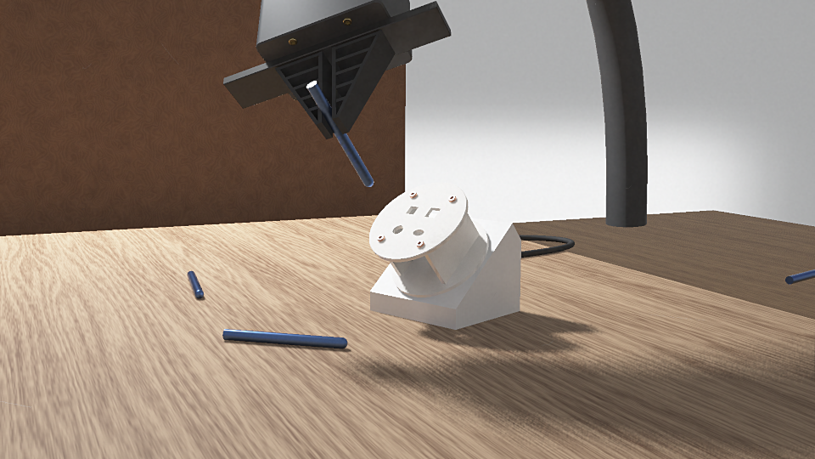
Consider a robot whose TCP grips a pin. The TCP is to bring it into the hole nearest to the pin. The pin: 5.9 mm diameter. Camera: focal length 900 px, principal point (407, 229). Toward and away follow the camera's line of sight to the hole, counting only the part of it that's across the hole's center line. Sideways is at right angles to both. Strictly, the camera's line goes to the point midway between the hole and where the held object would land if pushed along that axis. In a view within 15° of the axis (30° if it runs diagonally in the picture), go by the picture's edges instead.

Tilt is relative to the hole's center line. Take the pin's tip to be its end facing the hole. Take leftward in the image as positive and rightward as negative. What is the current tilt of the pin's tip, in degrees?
2°

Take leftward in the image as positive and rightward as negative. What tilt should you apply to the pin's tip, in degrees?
-2°

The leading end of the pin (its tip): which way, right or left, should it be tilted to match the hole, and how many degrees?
Right, 2°

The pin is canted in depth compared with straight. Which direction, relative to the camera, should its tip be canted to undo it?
Away from the camera

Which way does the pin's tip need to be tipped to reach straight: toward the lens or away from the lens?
Away from the lens, by 4°.

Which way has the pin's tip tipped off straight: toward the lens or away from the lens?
Toward the lens, by 4°.
